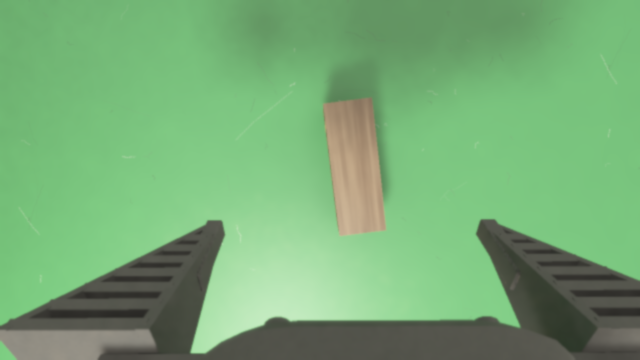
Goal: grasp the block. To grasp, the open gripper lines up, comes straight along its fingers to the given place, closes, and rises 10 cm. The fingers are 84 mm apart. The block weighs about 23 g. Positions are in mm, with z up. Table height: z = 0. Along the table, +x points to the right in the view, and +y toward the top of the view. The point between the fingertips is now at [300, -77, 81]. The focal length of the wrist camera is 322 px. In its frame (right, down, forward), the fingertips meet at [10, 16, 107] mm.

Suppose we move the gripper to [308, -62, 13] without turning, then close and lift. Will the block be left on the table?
No

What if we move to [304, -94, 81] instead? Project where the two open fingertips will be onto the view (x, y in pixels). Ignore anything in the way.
[238, 275] and [487, 274]

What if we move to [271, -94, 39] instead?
[190, 239] and [370, 238]

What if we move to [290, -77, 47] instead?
[224, 207] and [417, 207]

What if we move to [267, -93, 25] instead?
[193, 231] and [358, 230]

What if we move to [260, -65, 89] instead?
[83, 195] and [359, 194]

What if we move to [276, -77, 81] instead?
[153, 227] and [405, 226]

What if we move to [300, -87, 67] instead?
[235, 243] and [458, 242]

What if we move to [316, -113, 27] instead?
[290, 270] and [455, 269]
